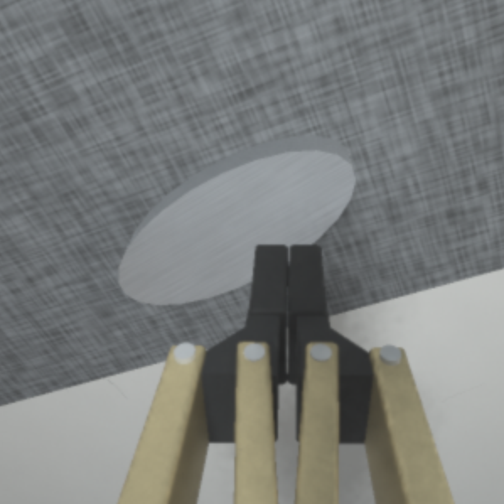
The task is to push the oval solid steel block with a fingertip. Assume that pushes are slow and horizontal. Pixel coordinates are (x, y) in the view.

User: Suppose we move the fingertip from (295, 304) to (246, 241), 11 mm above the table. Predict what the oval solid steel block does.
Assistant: It slides along with almost no turn.
